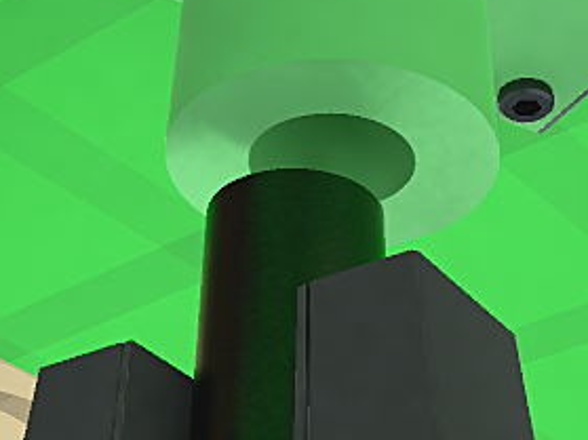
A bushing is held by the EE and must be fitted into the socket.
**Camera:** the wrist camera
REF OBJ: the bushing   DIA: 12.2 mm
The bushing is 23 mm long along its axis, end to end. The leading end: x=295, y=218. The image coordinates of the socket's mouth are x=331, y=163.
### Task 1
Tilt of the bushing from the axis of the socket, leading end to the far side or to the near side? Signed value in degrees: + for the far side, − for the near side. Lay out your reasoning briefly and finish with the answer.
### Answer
If it were straight, the bushing would be seen about 58° from end-on
It's seen about 58° from end-on
Its tail end leans 58 - 58 = 0°
So: 0

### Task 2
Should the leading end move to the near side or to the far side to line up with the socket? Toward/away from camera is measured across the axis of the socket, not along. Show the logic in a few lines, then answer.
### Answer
Leading end at x=295, y=218, socket at x=331, y=163
Gap along the axis ≈ 7.3 mm
Pushed straight in, it lands at x=298, y=130
Its miss has a component of 31.8 px to the near side
Scale that way ≈ 7.95 px/mm
Offset = 31.8 / 7.95 = 4.0 mm
So: far side

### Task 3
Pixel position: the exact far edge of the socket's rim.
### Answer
x=329, y=209

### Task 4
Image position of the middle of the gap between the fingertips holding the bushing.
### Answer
x=270, y=353

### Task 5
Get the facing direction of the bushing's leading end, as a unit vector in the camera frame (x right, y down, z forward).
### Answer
[0.02, -0.72, 0.69]

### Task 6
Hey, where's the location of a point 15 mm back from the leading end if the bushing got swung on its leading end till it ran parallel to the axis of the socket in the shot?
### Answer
x=287, y=432

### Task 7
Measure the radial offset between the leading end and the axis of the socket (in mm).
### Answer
4.7 mm
